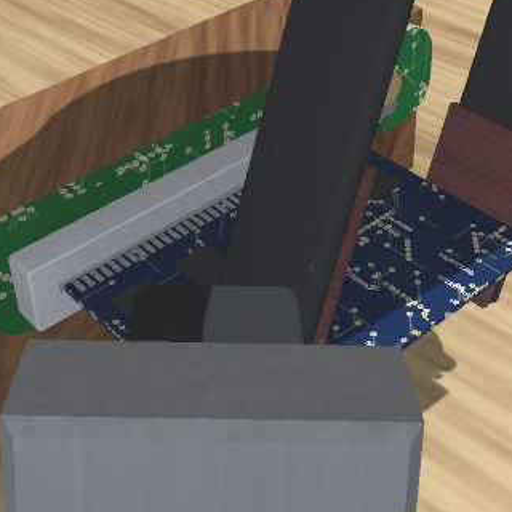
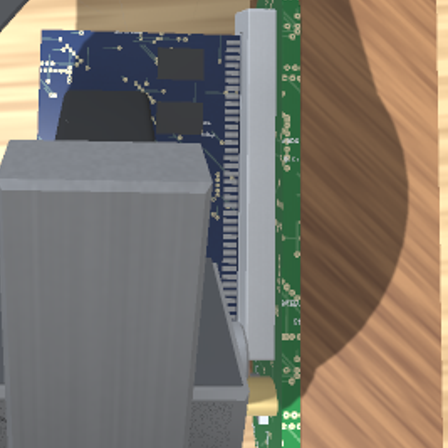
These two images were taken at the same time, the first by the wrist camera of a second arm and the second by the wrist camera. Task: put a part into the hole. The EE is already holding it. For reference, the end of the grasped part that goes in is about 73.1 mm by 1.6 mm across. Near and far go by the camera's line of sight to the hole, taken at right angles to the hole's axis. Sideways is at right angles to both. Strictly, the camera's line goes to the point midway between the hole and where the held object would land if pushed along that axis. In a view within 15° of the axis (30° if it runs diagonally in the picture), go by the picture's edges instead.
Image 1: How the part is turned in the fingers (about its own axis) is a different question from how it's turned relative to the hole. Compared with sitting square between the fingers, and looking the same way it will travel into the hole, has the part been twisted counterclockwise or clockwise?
counterclockwise

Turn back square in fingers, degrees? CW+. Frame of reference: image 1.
+21°
